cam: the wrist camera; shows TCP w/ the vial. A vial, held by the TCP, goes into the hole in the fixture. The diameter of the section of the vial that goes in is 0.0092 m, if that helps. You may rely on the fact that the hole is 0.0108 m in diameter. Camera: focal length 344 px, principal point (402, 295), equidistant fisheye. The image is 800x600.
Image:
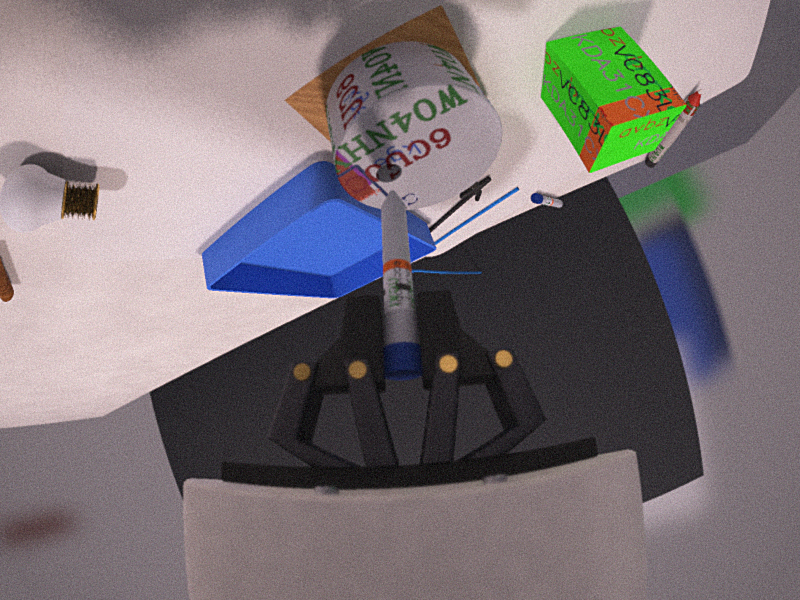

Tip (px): (392, 192)
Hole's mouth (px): (389, 173)
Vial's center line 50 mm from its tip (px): (399, 305)
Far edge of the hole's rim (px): (391, 181)
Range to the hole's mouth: 14.1 cm
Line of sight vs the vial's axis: 44°
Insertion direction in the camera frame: [-0.24, -0.89, 0.38]
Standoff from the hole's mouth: 8.3 mm
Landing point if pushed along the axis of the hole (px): (387, 177)
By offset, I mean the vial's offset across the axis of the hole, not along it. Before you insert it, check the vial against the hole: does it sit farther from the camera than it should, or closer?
Farther
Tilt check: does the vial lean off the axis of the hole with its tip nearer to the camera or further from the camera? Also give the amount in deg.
Further, 8°
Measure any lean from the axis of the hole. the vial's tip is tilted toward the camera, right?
no
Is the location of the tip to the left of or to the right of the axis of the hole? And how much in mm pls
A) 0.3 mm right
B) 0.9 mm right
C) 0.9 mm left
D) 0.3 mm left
C
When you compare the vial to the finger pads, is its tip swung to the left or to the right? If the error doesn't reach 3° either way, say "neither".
neither
